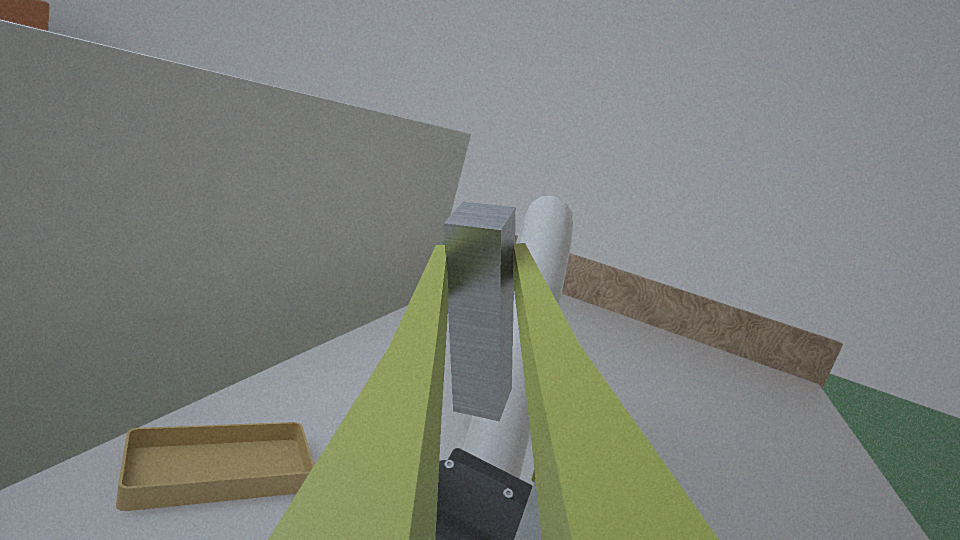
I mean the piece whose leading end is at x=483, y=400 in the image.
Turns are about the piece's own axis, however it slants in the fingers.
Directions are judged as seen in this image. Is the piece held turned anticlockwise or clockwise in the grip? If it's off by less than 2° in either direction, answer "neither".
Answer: Clockwise

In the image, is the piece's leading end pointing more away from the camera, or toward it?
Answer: Away

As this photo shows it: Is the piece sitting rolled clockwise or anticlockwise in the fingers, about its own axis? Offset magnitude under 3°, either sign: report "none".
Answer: Clockwise

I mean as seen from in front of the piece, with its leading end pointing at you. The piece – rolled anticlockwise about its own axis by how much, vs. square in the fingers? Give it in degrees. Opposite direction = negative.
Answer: 18

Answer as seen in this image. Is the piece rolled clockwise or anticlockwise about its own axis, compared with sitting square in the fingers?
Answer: Clockwise
